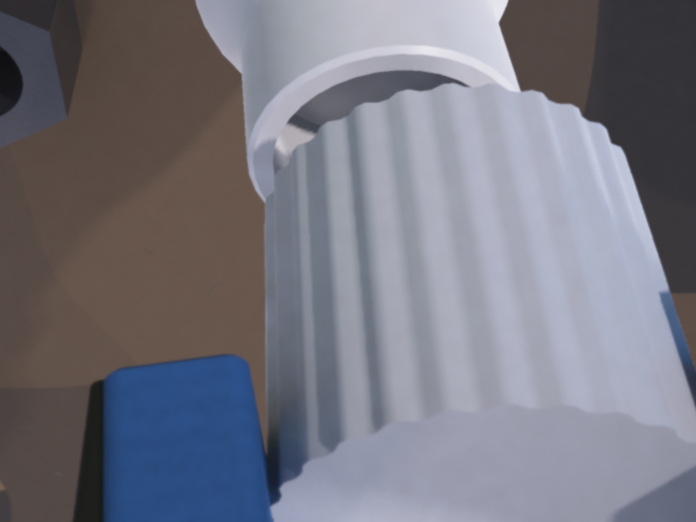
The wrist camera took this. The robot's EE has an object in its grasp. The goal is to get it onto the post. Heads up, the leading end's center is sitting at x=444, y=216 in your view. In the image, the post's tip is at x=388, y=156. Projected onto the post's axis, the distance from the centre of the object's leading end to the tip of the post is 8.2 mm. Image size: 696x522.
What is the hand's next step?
Tilt the object's tail end 3 deg to the right, pivoting on its leading end. Move the object 3.8 mm to the left. Then guide it straight on.
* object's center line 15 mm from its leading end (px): x=467, y=361
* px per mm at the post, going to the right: 10.8
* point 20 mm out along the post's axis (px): x=421, y=334
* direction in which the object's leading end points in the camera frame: [0.03, -0.71, 0.71]
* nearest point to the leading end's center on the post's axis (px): x=400, y=223
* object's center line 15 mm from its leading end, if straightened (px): x=477, y=361
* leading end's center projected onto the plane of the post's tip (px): x=429, y=149
